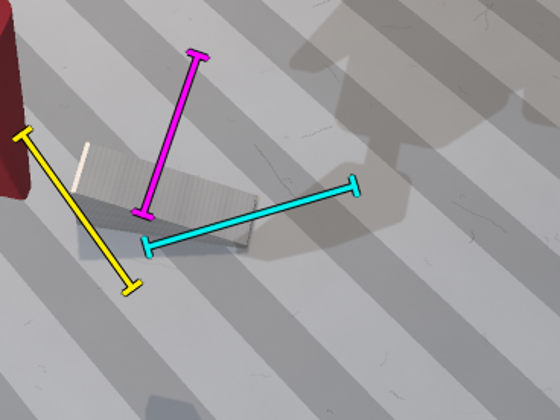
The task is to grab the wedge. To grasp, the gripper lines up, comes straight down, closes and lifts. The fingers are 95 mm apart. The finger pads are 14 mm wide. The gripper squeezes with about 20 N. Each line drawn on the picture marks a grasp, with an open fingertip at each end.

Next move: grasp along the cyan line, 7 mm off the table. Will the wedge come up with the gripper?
No.
